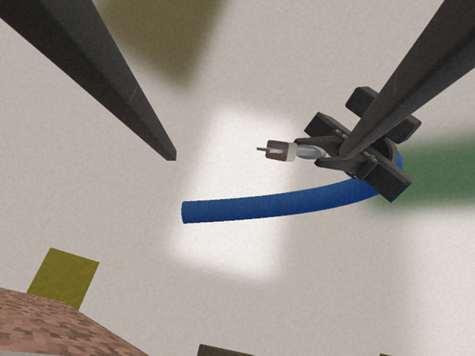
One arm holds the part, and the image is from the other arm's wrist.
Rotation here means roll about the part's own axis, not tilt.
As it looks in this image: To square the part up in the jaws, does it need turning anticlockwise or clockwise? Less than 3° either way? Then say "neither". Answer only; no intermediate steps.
Clockwise

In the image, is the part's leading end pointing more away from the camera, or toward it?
Toward

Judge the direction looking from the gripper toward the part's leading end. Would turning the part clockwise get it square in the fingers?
No

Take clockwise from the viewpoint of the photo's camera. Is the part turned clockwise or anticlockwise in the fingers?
Anticlockwise
